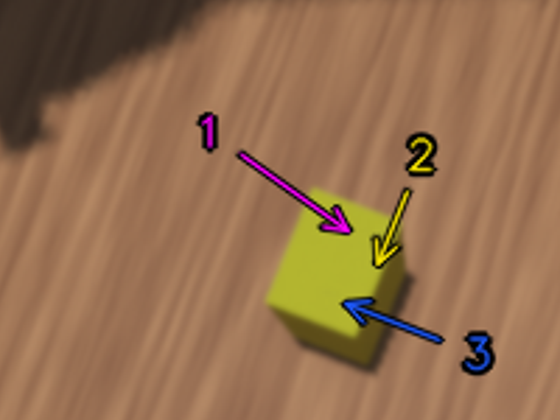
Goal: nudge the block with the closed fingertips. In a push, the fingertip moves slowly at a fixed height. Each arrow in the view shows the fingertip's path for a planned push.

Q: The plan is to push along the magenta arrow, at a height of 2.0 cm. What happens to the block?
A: It slides, and turns clockwise by about 35° (seen from above).

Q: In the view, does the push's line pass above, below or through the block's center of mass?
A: Above it

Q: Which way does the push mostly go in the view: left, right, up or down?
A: right

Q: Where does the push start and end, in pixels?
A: From (241, 154) to (347, 230)
